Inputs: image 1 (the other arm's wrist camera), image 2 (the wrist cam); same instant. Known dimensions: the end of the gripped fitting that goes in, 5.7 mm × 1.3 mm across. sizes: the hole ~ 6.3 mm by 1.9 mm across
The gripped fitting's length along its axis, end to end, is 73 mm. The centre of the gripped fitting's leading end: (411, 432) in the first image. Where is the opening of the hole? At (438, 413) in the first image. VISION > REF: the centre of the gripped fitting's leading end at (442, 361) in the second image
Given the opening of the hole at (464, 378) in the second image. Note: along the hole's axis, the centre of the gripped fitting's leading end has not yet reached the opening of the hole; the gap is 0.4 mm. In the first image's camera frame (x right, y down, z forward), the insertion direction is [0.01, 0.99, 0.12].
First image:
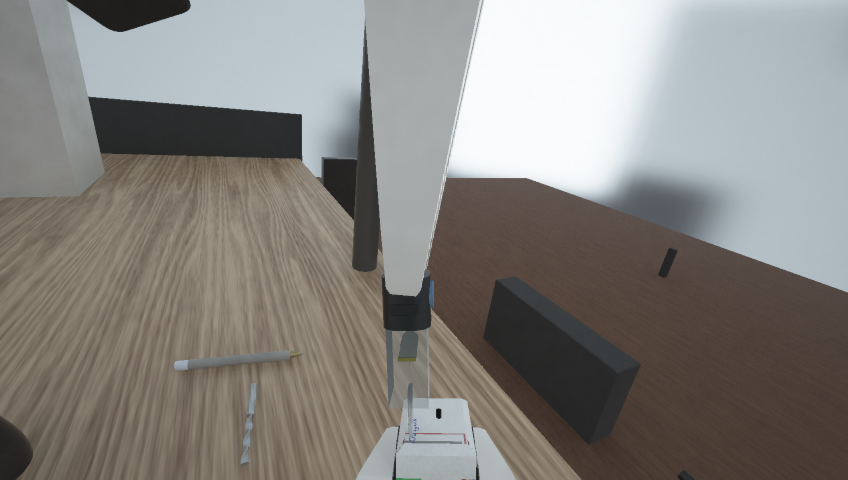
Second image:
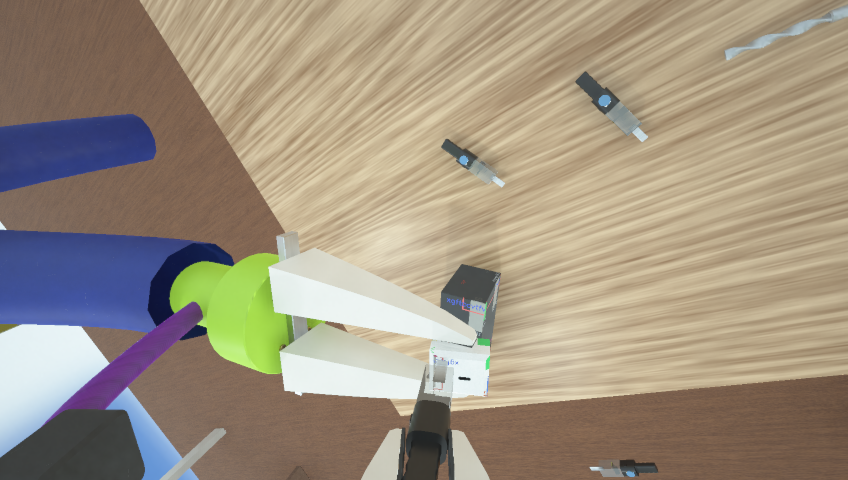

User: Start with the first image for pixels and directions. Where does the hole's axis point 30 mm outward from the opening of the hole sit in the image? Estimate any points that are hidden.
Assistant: (438, 331)

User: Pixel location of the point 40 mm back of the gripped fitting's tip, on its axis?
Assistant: (407, 312)

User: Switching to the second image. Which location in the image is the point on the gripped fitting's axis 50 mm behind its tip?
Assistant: (427, 443)

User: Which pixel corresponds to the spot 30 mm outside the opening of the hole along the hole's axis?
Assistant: (460, 425)

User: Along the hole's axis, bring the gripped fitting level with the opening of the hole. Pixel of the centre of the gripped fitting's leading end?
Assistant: (442, 360)

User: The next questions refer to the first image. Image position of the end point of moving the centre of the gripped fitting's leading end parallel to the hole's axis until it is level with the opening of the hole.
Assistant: (411, 433)

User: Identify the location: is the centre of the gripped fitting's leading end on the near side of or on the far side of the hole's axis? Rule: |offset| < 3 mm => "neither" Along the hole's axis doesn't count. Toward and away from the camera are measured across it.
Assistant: Near side

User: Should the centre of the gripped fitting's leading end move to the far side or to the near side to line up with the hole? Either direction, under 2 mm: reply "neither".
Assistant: Far side

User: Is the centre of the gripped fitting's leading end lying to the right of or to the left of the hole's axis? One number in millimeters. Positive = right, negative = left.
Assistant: -9.2

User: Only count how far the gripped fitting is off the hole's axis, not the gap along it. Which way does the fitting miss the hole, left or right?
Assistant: left
